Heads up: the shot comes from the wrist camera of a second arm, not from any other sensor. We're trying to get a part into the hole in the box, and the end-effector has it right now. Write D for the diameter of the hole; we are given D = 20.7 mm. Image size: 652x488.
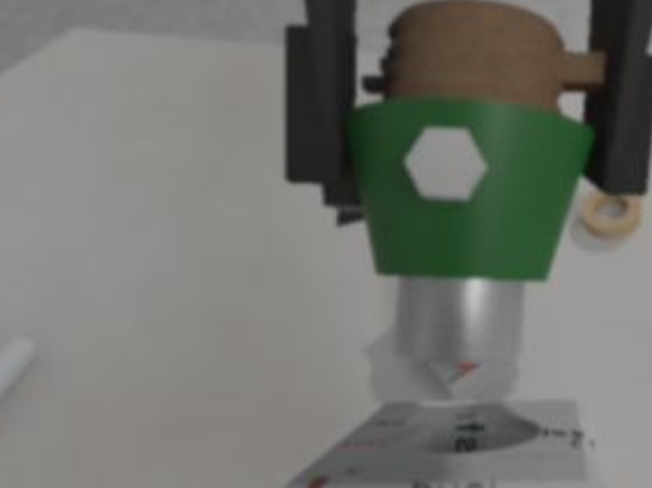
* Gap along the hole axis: 10.4 mm
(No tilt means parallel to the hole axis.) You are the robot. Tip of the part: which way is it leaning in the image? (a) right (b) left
b
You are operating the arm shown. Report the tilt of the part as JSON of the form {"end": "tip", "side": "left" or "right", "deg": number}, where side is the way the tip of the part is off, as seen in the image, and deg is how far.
{"end": "tip", "side": "left", "deg": 3}
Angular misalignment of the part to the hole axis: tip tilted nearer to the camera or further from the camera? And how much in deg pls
Nearer, 1 degree
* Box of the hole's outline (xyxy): [391, 414, 541, 453]
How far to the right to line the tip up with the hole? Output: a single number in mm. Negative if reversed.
+1.4
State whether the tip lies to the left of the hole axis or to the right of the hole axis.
Left
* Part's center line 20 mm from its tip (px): (466, 215)
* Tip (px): (458, 355)
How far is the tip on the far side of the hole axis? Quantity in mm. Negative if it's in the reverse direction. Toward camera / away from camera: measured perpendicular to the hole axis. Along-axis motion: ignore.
0.0
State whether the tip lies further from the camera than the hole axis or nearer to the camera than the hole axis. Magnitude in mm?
0.0 mm
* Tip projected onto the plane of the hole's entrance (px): (457, 432)
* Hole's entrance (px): (467, 431)
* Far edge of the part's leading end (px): (458, 348)
